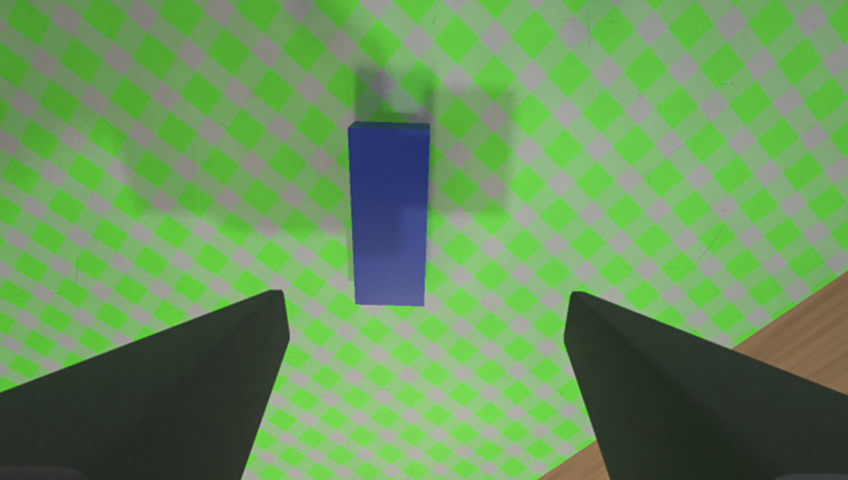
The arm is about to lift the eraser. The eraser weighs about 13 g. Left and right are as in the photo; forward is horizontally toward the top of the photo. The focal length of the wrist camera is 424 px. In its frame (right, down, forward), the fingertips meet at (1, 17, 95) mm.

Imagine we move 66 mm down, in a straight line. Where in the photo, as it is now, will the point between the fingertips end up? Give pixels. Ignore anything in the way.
(427, 213)

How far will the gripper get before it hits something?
About 52 mm

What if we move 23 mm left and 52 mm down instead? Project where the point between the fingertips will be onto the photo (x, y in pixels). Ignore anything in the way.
(358, 227)

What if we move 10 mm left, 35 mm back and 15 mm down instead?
(393, 387)
